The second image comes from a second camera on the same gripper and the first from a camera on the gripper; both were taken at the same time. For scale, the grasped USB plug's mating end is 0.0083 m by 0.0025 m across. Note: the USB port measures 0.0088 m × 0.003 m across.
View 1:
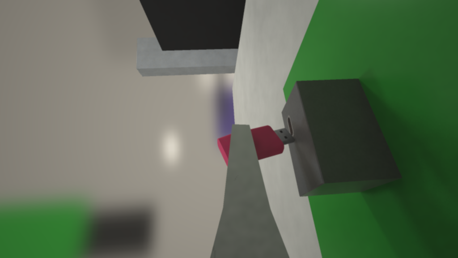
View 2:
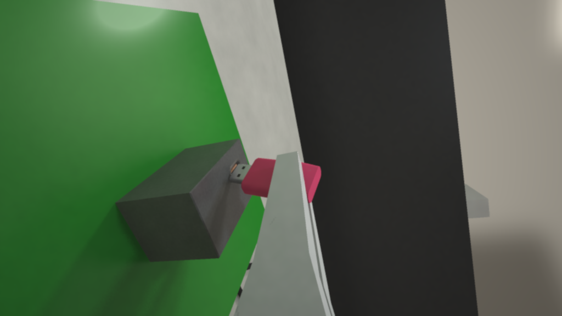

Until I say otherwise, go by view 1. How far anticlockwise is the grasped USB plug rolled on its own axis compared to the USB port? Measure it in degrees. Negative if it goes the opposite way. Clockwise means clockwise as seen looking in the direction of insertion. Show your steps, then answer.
Across its leading end, its midline runs from [284, 128] to [294, 141]
Matched to the USB port, that would run from [285, 126] to [293, 143]
So it's rolled about 20° anticlockwise
Final answer: 20

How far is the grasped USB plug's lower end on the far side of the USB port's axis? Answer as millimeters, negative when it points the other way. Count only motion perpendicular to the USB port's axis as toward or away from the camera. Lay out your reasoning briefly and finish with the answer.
View 1: leading end at [289, 134], USB port at [290, 126]
View 2: leading end at [234, 172], USB port at [235, 168]
Let g be the gap along the axis, d the offset away from view 1's camera, and s the offset downward in view 1
s ≈ 3.7 mm
In view 1 it looks 0.6 mm out along the axis: 0.94 g + 0.33 d - 0.01 s = 0.6
In view 2 it looks 1.6 mm across the axis (down is positive): -1.0 d - 0.03 s = 1.6
Solving: g = 1.3 mm, d = -1.7 mm
Final answer: -1.7

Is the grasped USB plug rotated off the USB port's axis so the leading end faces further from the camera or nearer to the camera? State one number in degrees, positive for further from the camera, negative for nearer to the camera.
14

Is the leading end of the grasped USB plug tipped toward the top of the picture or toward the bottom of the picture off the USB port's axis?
up
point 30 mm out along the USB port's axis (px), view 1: [222, 130]
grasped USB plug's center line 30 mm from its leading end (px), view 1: [224, 151]
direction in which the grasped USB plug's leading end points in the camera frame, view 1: [0.93, -0.21, 0.31]
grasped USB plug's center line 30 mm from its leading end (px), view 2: [313, 183]
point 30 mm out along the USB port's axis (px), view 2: [313, 156]
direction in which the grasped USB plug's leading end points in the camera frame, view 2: [-0.90, -0.09, 0.43]
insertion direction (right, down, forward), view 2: [-0.95, 0.15, 0.27]
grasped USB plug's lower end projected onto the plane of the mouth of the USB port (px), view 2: [231, 173]
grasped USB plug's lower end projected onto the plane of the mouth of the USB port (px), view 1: [292, 134]

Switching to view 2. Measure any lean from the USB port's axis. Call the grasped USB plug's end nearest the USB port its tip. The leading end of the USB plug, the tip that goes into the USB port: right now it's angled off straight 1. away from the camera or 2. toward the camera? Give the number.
1

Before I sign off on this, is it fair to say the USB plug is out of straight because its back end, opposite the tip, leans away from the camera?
No
